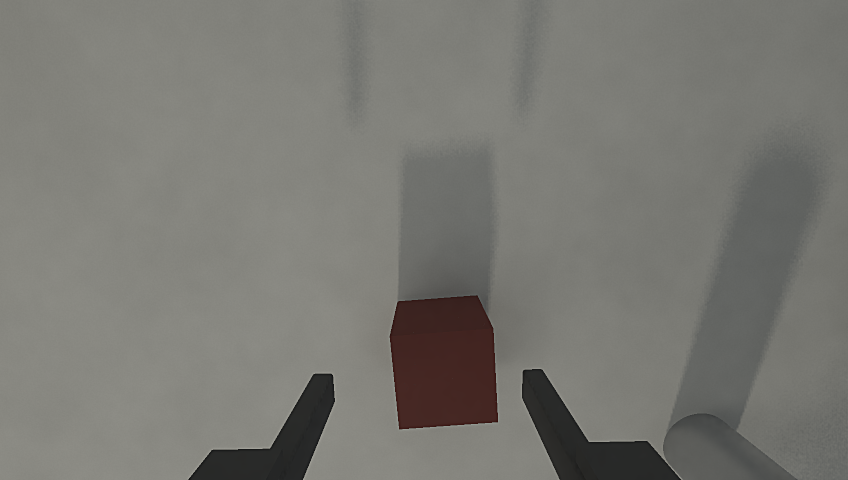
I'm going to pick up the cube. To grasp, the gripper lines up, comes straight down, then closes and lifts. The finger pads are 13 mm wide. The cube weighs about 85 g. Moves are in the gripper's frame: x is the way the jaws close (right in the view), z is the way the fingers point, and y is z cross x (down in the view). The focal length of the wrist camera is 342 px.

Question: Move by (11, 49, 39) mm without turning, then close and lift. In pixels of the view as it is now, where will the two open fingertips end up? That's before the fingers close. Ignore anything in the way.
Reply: (379, 429) and (518, 426)

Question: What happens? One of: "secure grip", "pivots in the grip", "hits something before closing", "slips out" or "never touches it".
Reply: never touches it

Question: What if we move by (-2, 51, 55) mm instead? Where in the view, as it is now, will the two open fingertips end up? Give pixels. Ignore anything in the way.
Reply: (362, 411) and (488, 408)

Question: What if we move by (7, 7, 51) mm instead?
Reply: (372, 343) and (507, 340)

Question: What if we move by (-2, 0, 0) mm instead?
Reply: (330, 386) and (516, 382)
